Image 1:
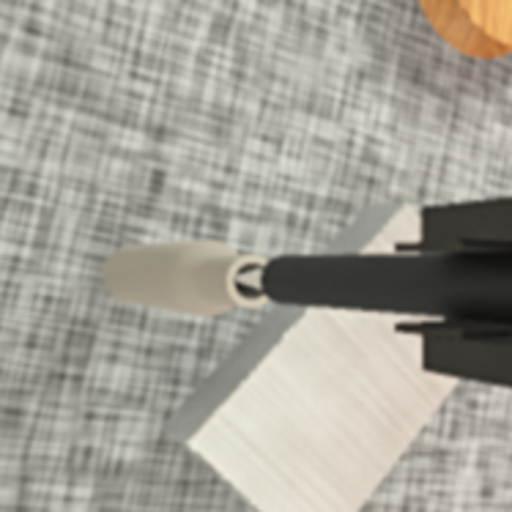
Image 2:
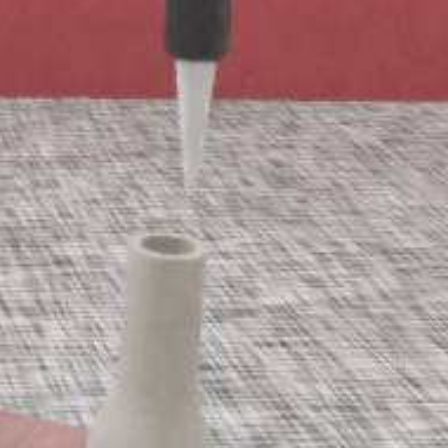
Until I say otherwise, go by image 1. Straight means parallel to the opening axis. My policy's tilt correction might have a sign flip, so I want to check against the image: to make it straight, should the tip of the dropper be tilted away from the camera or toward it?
The tip should be tilted away from the camera.
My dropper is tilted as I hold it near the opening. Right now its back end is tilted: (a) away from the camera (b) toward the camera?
a
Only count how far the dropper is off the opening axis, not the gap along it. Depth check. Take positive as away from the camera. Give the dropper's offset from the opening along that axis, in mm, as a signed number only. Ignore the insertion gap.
-6.9
